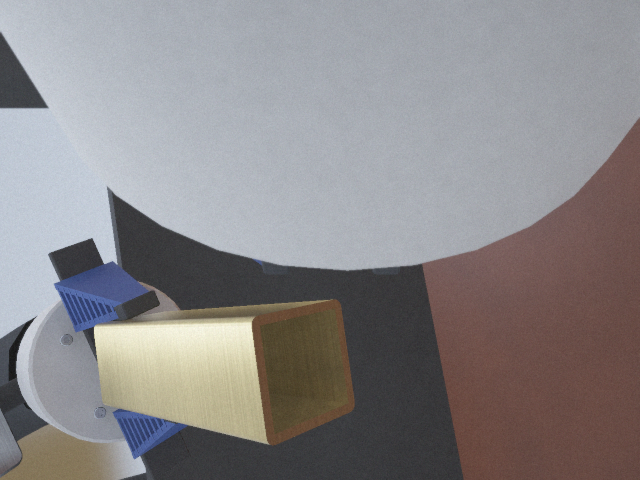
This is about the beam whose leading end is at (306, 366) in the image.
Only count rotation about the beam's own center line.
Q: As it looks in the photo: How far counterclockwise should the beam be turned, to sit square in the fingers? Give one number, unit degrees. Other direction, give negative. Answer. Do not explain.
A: 15
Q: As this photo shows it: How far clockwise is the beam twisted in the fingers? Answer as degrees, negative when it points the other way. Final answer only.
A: 15
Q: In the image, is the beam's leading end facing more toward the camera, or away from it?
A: Toward
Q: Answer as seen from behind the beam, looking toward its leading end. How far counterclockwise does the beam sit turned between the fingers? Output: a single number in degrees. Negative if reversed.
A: 15
